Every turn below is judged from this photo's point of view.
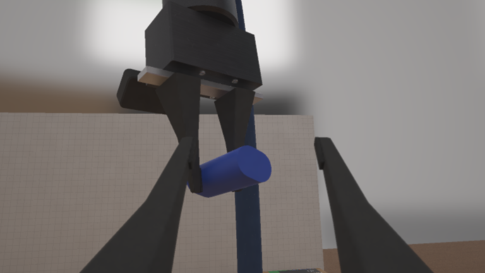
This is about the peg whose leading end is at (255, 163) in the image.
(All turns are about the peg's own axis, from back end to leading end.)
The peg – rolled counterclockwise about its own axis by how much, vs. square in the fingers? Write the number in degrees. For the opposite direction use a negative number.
-20.0
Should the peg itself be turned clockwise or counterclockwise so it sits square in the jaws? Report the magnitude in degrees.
20.0° counterclockwise
